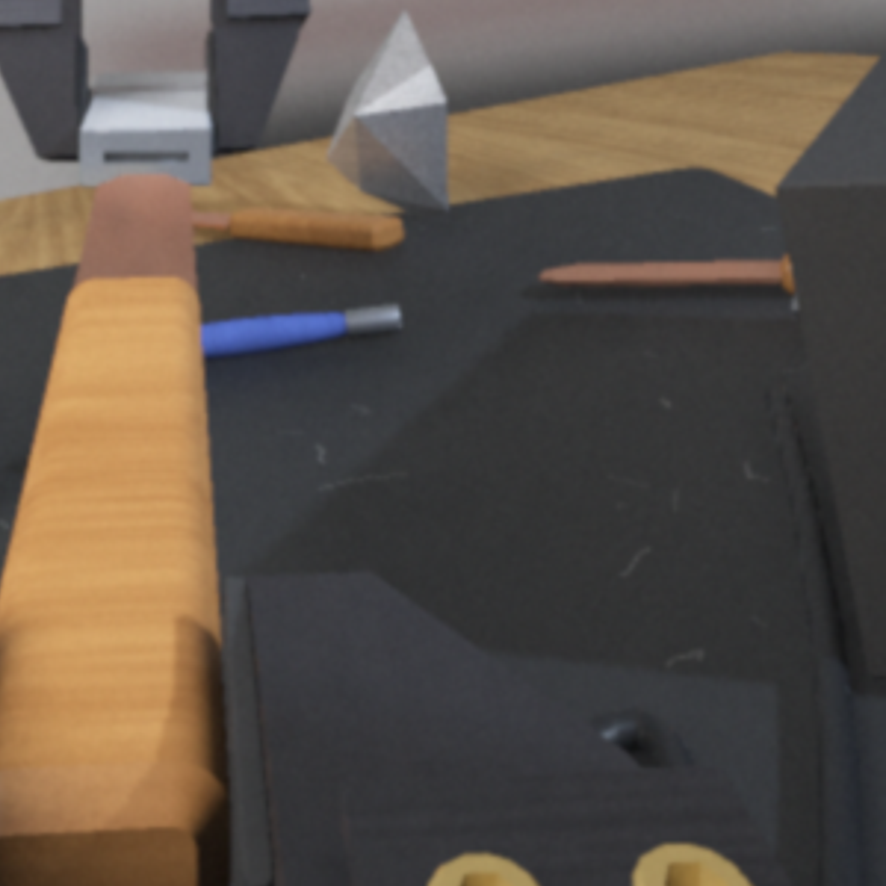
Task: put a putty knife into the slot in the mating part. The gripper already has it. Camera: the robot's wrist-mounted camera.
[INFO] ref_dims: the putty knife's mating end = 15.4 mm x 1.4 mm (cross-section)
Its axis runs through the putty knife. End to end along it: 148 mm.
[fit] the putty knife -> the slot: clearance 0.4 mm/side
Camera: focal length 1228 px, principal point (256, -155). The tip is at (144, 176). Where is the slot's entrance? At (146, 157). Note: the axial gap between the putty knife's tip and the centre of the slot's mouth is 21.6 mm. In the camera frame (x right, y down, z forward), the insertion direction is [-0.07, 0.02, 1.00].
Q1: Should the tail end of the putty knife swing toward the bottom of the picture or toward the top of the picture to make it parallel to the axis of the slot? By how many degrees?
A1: Up, 0.3°
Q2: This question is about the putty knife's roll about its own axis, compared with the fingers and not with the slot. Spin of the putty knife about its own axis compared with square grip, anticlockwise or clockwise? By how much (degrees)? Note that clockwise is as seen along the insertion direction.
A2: 0.0°
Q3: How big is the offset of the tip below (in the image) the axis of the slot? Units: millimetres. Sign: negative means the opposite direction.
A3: -1.8
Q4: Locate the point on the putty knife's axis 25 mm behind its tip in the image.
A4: (141, 218)
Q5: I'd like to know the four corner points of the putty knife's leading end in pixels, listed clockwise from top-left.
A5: (123, 174), (166, 174), (166, 178), (123, 179)
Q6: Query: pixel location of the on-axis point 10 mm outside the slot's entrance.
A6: (144, 170)
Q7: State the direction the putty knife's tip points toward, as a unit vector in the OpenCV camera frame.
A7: [-0.07, 0.02, 1.00]
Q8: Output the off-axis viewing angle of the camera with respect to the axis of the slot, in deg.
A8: 13.0°
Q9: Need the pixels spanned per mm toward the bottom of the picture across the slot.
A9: 5.3
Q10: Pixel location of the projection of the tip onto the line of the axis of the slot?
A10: (142, 186)
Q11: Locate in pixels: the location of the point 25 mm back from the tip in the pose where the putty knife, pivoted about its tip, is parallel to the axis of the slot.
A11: (140, 217)
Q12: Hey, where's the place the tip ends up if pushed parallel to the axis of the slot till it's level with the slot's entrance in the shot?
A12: (147, 148)
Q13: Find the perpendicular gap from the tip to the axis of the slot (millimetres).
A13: 1.8 mm
